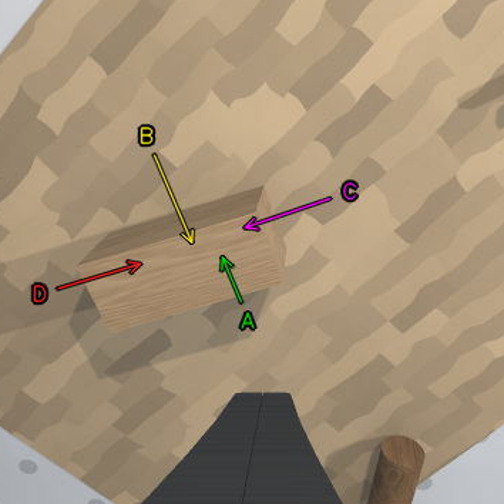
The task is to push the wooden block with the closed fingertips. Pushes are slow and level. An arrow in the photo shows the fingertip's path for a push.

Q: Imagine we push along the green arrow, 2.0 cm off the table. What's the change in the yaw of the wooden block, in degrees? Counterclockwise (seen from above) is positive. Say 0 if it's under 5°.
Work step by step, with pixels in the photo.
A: The push goes from (241, 302) to (222, 257).
In the photo, it goes mostly up.
The center of mass is at (189, 256).
The push's line passes right of the center of mass.
Pushing up, right of the center of mass, turns it counterclockwise.
Answer: 16
